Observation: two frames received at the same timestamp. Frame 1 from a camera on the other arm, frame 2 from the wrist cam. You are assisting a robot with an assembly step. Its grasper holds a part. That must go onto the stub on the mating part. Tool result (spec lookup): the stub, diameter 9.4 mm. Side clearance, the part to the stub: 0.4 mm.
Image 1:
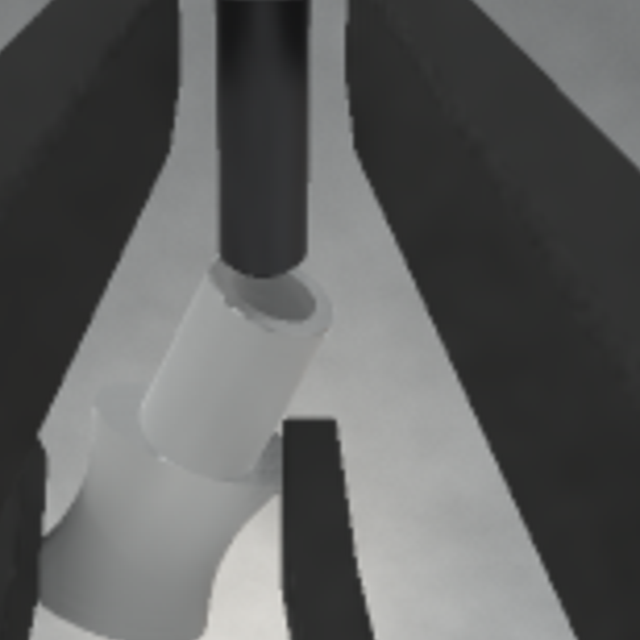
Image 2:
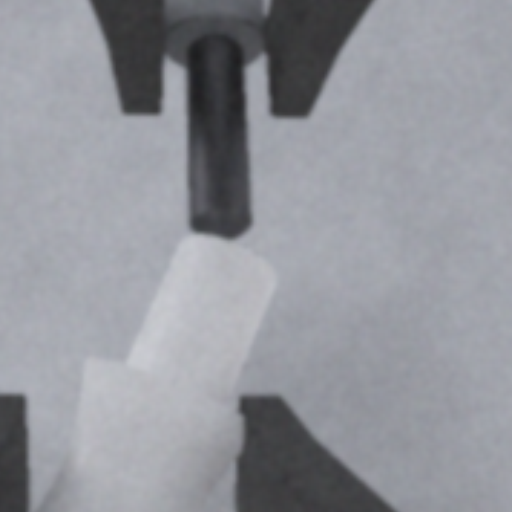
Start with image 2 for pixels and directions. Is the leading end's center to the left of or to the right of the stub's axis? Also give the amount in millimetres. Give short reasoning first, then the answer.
Leading end at [228, 262], stub at [220, 231]
Gap along the axis ≈ 4.5 mm
Pushed straight on, it lands at [227, 234]
Its miss has a component of 6.9 px to the right
Scale that way ≈ 6.87 px/mm
Offset = 6.9 / 6.87 = 1.0 mm
Final answer: right, 1.0 mm

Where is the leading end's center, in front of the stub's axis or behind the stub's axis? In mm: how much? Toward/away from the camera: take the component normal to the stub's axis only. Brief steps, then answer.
Image 2: leading end at [228, 262], stub at [220, 231]
Image 1: leading end at [273, 291], stub at [263, 260]
Let g be the gap along the axis, d the offset away from image 2's camera, and s the offset to the right in image 2
s ≈ 1.0 mm
In image 2 it looks 4.4 mm out along the axis: 0.9 g + 0.43 d = 4.4
In image 1 it looks 3.4 mm out along the axis: 0.85 g - 0.53 d + 0.05 s = 3.4
Solving: g = 4.5 mm, d = 0.9 mm
Final answer: behind, 0.9 mm

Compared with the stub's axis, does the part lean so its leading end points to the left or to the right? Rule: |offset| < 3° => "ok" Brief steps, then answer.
Leading end at [228, 262]
30 mm back along its center line: [147, 450]
If it were straight, that would be at [233, 466]
The difference has a component of 85.7 px to the left
At about 7.34 px/mm, that's 85.7 / 7.34 = 11.7 mm
Its back end leans asin(11.7 / 30) = 23° that way, so its leading end points to the right
Final answer: right

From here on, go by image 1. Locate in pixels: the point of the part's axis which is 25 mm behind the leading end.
[189, 452]

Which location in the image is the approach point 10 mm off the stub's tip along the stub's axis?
[263, 337]

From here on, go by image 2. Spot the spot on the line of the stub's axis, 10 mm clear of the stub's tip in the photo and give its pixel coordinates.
[222, 295]

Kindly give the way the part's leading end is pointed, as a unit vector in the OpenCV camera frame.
[0.39, -0.90, 0.20]

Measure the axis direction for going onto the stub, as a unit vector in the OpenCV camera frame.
[0.00, -0.97, 0.23]

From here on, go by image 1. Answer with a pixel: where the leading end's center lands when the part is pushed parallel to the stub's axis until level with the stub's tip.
[273, 256]
